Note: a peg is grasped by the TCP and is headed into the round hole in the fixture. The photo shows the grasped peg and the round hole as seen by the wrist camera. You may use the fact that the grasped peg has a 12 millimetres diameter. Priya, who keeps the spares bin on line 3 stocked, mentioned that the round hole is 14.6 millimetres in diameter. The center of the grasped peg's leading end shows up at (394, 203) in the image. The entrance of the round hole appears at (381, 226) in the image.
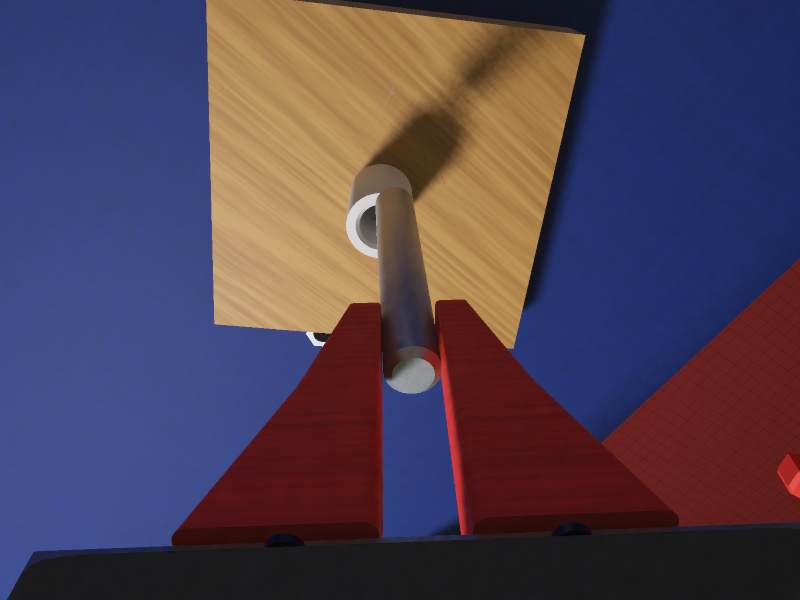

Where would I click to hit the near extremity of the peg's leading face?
(393, 190)
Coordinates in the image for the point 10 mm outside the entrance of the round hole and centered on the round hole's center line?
(381, 238)
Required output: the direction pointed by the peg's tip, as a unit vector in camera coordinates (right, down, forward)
[-0.05, -0.51, 0.86]
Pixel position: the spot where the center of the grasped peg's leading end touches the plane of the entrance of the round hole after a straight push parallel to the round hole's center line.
(393, 194)
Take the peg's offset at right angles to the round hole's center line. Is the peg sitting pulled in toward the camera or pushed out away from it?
Pulled in toward the camera, 11 mm.
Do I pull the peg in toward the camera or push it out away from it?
Push it out away from the camera, 11 mm.
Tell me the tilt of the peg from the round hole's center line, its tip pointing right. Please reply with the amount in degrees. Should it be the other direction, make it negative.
-1.5
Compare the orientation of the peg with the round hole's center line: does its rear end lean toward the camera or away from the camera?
Away
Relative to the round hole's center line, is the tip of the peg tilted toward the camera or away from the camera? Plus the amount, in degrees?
2.3° toward
